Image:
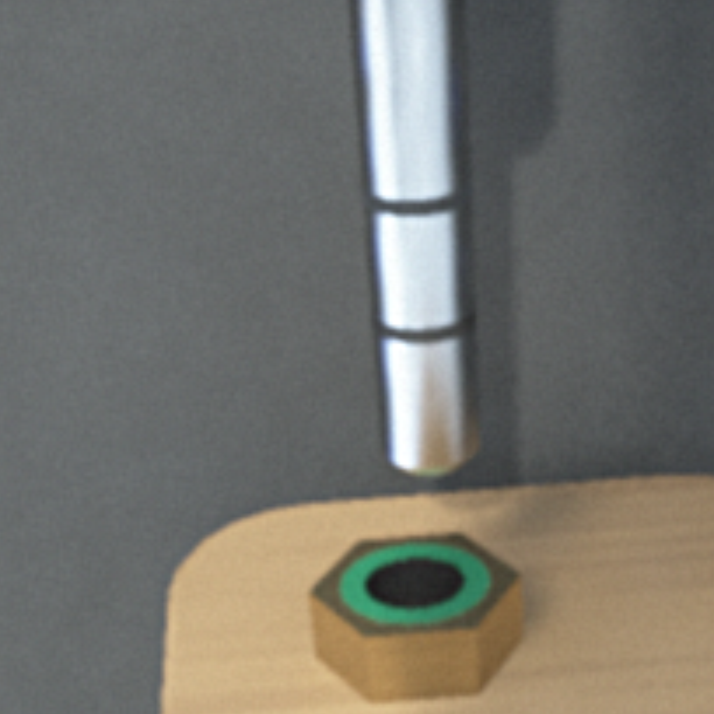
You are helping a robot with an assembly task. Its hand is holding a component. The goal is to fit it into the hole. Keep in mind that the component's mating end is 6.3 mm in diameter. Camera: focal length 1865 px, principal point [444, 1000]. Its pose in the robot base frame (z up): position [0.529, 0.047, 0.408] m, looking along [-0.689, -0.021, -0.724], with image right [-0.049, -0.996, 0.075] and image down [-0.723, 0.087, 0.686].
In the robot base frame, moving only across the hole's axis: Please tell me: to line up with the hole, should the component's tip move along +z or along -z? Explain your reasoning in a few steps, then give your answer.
Move right ≈ -1.6 mm, along [0.00, -1.00, 0.03]
Move farther from the camera ≈ -3.2 mm, along [0.00, -0.03, -1.00]
z: -1.6 × 0.03 + -3.2 × -1.0 = 3.2 mm
Answer: +z

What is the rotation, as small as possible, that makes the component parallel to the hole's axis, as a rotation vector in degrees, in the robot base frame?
[0, 0, 0]

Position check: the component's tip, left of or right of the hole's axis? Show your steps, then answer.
Tip at [431, 458], hole at [414, 583]
Gap along the axis ≈ 7.1 mm
Pushed straight in, it lands at [437, 556]
Its miss has a component of 24.1 px right
Scale that way ≈ 15.08 px/mm
Offset = 24.1 / 15.08 = 1.6 mm
Answer: Right

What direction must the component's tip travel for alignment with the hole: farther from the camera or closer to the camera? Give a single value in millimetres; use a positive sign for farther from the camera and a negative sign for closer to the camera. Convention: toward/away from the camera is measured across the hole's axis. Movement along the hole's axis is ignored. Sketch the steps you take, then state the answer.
Tip at [431, 458], hole at [414, 583]
Gap along the axis ≈ 7.1 mm
Pushed straight in, it lands at [437, 556]
Its miss has a component of 25.2 px farther from the camera
Scale that way ≈ 7.86 px/mm
Offset = 25.2 / 7.86 = 3.2 mm
Answer: -3.2

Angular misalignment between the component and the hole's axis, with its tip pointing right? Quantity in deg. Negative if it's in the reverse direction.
0

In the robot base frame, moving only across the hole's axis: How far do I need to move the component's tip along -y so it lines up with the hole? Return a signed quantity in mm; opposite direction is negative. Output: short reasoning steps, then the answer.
Move right ≈ -1.6 mm, along [0.00, -1.00, 0.03]
Move farther from the camera ≈ -3.2 mm, along [0.00, -0.03, -1.00]
y: -1.6 × -1.0 + -3.2 × -0.03 = 1.7 mm
Answer: -1.7

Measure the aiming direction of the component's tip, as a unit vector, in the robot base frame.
[-1.00, 0.00, 0.00]

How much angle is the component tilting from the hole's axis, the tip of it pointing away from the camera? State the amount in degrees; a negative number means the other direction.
0
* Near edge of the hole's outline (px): [416, 610]
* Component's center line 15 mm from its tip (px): [418, 222]
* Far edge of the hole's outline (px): [413, 556]
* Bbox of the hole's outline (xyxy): [364, 556, 465, 610]
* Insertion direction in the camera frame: [0.05, 0.72, 0.69]
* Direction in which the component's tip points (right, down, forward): [0.05, 0.72, 0.69]
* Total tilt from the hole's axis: 0 degrees
